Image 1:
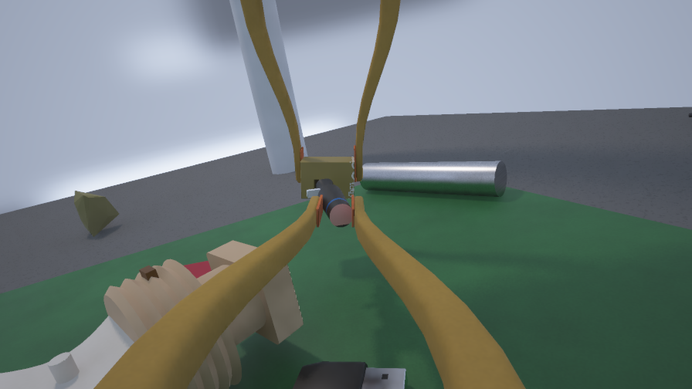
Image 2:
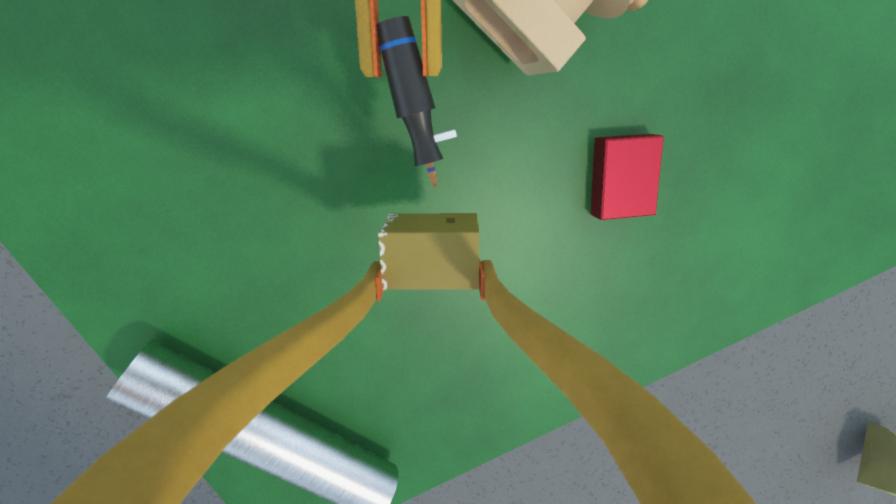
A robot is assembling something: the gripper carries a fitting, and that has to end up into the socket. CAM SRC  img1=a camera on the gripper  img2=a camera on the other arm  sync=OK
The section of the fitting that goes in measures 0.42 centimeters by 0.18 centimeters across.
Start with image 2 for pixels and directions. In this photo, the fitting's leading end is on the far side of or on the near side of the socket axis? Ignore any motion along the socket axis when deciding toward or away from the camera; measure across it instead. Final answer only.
Near side

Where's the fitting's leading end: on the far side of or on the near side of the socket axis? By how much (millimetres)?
Near side, 2.5 mm

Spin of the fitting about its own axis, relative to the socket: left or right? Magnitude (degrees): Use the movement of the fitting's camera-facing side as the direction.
Hard to tell from this view: somewhere between 13.0 degrees left and 15.0 degrees right. I'd look again from closer, or from another side.

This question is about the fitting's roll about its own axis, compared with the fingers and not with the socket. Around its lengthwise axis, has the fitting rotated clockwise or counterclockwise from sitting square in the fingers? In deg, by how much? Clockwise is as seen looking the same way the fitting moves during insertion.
Hard to tell from this view: somewhere between 16.0 degrees clockwise and 12.0 degrees counterclockwise. I'd look again from closer, or from another side.

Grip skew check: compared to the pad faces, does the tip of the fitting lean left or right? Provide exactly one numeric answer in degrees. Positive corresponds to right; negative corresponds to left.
13.7

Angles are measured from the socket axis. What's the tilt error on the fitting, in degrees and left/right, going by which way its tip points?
13.6° right

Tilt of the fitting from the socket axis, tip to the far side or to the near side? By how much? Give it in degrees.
Near side, 3.6 degrees

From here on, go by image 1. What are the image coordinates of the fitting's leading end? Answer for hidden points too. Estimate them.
[322, 183]

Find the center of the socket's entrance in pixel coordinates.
[316, 184]

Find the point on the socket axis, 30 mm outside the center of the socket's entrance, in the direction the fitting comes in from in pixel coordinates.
[309, 201]

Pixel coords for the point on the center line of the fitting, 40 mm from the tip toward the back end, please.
[341, 214]

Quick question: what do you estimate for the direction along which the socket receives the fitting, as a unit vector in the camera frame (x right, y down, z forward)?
[0.01, -0.26, 0.97]

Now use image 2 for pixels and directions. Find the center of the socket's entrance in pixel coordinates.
[450, 220]

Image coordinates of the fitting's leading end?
[435, 187]

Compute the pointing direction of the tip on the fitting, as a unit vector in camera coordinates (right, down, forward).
[0.25, 0.92, 0.29]

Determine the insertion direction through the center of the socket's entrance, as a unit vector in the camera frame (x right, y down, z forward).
[0.01, 0.94, 0.35]

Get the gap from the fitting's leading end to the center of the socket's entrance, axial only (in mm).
10.0 mm

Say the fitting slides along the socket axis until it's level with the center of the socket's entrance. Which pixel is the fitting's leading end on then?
[436, 223]

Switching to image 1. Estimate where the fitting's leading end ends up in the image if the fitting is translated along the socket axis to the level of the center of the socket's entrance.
[324, 178]
